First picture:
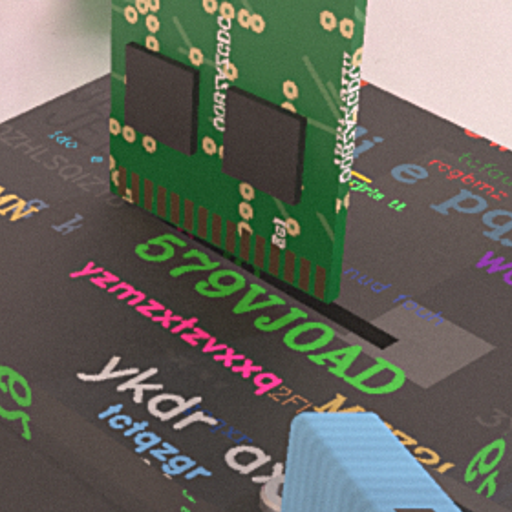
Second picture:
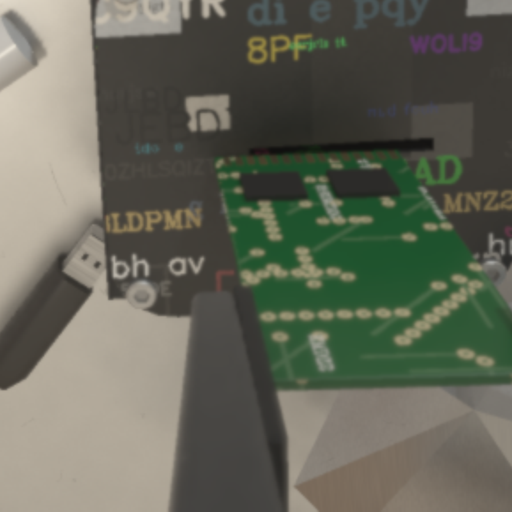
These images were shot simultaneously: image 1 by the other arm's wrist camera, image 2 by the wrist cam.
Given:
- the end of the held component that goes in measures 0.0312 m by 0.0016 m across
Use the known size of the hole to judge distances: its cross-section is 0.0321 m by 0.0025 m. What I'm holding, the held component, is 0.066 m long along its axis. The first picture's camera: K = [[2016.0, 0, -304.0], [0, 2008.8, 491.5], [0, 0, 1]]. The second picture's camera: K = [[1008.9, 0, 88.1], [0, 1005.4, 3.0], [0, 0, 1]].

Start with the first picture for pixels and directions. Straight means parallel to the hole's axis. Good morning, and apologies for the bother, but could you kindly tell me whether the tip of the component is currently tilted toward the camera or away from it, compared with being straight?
Toward
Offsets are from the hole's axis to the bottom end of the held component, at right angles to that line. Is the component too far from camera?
Yes
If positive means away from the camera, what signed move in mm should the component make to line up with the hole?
-4 mm
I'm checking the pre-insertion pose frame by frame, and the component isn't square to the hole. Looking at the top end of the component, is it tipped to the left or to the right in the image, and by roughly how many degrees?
To the left, about 2.3°
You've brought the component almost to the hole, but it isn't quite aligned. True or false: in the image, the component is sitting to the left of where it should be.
True
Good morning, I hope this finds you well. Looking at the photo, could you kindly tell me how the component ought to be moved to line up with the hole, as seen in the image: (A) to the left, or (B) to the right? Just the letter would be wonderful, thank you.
B
